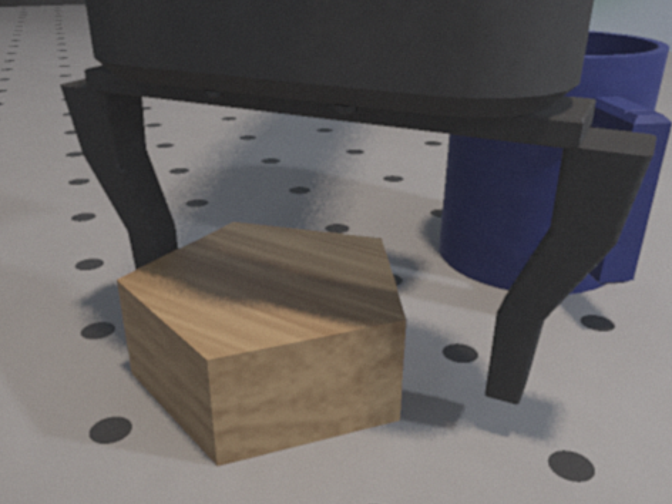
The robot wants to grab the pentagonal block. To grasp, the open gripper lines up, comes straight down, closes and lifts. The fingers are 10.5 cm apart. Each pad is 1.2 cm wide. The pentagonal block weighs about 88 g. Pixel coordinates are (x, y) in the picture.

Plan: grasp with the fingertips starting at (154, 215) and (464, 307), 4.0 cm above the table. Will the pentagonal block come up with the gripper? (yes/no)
no
